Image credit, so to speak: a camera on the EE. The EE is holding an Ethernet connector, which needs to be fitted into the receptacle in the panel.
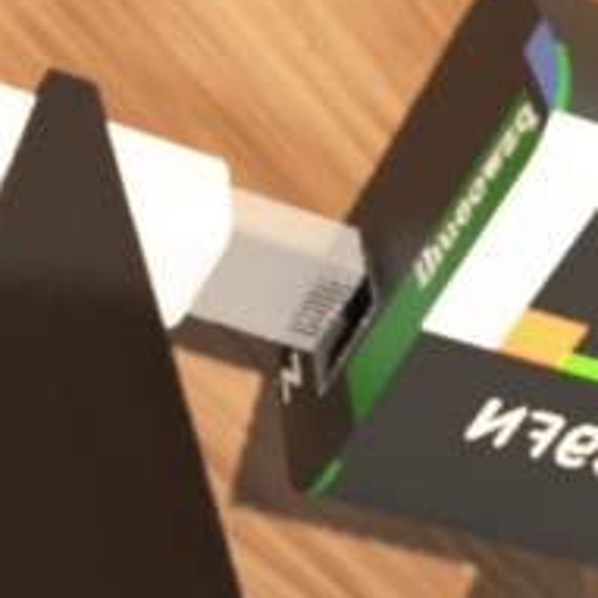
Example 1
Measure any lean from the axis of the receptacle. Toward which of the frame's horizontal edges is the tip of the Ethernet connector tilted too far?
Toward the bottom edge

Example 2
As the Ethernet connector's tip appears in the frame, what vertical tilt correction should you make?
Tip tilted up

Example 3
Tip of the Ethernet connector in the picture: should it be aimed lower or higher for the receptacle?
higher

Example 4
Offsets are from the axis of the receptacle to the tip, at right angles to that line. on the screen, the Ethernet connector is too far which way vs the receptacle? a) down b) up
b
